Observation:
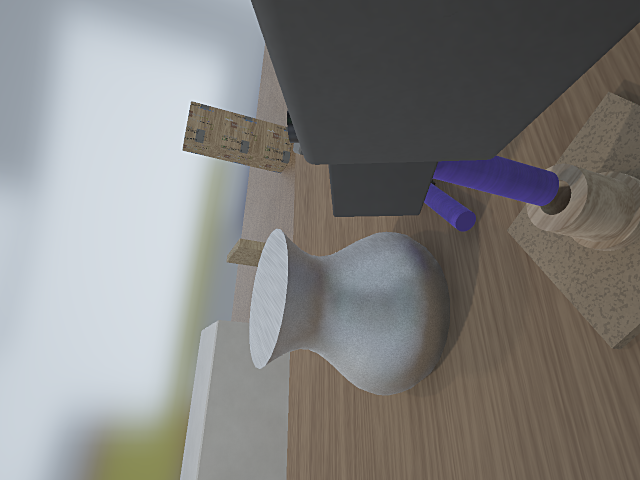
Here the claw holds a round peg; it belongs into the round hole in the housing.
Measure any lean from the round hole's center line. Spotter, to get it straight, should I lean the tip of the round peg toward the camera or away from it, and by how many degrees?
Away from the camera, 5°

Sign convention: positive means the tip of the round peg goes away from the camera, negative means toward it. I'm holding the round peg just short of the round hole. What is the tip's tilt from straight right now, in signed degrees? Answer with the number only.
-5

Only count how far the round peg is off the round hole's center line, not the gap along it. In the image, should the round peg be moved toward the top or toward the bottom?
Bottom
